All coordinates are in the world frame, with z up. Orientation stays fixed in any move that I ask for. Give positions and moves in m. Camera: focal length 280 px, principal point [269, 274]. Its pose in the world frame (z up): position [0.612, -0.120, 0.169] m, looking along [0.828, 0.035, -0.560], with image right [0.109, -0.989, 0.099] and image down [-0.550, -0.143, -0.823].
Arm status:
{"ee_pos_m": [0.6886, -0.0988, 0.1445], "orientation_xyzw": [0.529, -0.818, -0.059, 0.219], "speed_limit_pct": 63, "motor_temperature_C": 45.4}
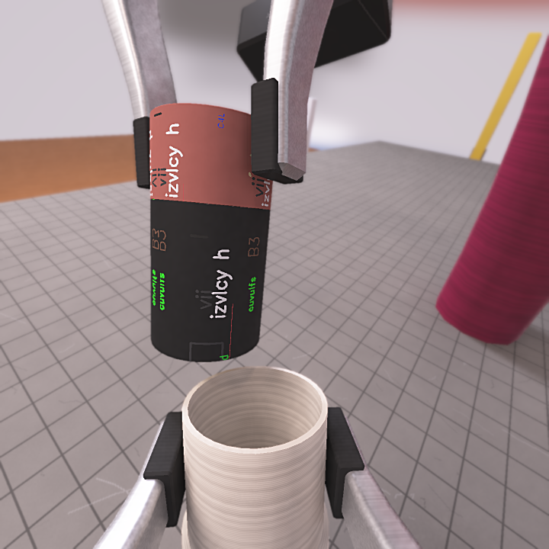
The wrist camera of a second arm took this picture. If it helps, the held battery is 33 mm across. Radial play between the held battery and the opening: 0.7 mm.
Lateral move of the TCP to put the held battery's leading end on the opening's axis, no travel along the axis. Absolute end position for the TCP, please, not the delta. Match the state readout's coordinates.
[0.6752, -0.1156, 0.1534]
